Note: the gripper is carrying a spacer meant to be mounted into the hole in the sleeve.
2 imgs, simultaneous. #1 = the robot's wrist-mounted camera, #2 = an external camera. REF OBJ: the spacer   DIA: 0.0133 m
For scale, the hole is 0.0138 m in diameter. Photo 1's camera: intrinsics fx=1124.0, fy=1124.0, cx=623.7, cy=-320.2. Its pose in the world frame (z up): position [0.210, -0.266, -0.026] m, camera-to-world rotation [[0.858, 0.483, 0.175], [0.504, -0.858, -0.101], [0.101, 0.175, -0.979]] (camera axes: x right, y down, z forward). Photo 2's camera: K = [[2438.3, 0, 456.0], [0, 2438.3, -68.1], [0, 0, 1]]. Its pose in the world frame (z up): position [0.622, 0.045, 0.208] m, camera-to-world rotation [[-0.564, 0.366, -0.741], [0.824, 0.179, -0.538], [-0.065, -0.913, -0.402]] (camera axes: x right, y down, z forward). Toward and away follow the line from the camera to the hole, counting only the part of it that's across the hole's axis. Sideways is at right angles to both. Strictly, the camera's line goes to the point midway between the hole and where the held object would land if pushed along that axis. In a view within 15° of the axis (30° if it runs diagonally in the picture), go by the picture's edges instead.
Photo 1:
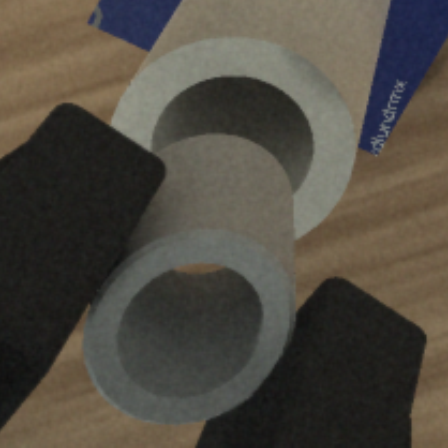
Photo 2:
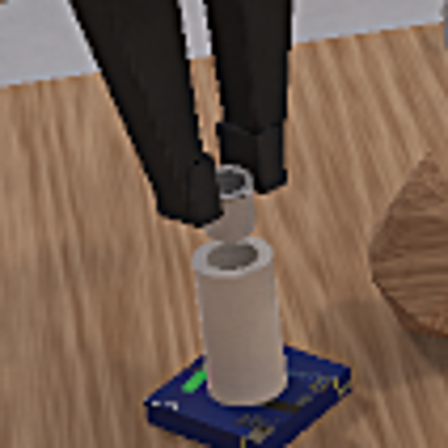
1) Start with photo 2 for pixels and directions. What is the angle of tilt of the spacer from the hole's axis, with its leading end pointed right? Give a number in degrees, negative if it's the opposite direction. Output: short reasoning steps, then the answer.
Leading end at [228, 225]
10 mm back along its center line: [228, 196]
If it were straight, that would be at [224, 191]
The difference has a component of 2.8 px right
At about 3.94 px/mm, that's 2.8 / 3.94 = 0.7 mm
Its rear end leans asin(0.7 / 10) = 4° that way, so its leading end points left
=> -4
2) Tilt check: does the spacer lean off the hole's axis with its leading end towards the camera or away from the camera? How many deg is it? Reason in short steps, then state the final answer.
Leading end at [228, 225]
10 mm back along its center line: [228, 196]
If it were straight, that would be at [224, 191]
The difference has a component of 4.1 px towards the camera
At about 1.92 px/mm, that's 4.1 / 1.92 = 2.1 mm
Its rear end leans asin(2.1 / 10) = 12° that way, so its leading end points away from the camera
=> 12° away
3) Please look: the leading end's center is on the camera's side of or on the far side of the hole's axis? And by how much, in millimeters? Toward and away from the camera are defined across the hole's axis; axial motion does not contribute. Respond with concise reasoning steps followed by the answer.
Photo 2: leading end at [228, 225], hole at [232, 256]
Photo 1: leading end at [205, 216], hole at [233, 148]
Let g be the gap along the axis, d the offset away from photo 2's camera, and s the offset to the right in photo 2
s ≈ 0.0 mm
In photo 2 it looks 7.9 mm out along the axis: 0.86 g + 0.51 d = 7.9
In photo 1 it looks 0.1 mm across the axis (right is positive): -0.81 d - 0.58 s = 0.1
Solving: g = 9.3 mm, d = -0.1 mm
=> 0.1 mm to the camera's side
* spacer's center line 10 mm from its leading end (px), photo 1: [196, 288]
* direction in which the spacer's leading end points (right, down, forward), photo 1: [-0.29, -0.05, 0.95]
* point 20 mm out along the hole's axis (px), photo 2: [224, 188]
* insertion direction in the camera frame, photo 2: [0.06, 0.91, 0.40]
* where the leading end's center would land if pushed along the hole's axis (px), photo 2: [232, 256]
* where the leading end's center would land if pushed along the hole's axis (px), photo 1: [233, 148]
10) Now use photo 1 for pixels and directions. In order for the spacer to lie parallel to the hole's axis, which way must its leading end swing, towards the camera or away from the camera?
towards
